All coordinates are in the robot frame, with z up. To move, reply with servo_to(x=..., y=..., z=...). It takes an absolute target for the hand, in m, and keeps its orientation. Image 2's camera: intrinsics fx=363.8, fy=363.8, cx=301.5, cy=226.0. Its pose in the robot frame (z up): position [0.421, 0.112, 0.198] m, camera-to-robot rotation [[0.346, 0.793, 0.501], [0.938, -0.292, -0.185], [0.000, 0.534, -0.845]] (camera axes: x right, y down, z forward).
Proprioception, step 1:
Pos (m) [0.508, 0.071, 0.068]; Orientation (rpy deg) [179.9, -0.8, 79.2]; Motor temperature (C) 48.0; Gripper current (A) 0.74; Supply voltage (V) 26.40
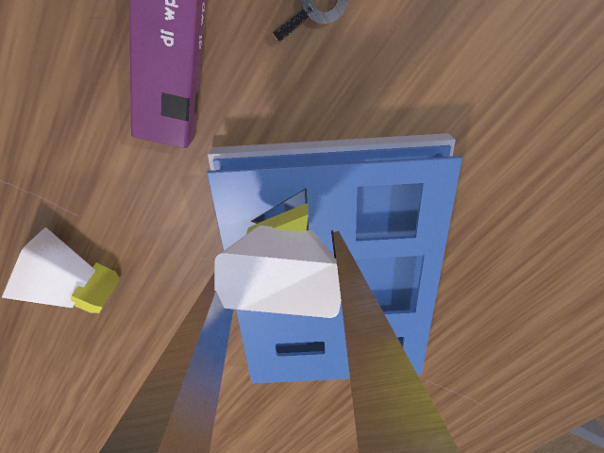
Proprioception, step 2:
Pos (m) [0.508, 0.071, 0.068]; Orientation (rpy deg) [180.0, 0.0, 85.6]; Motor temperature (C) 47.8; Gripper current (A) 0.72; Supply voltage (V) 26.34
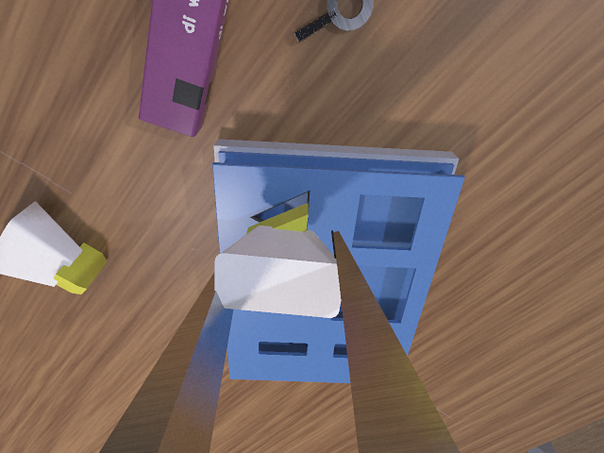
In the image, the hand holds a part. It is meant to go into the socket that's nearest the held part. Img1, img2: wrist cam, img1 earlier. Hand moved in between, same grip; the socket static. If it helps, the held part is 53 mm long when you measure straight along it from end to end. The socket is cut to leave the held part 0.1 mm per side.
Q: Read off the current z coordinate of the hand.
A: 0.068

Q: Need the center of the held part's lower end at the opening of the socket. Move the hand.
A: servo_to(x=0.510, y=0.071, z=0.056)

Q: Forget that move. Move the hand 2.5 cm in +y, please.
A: servo_to(x=0.508, y=0.096, z=0.068)

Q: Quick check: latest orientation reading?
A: [180.0, 0.0, 85.6]
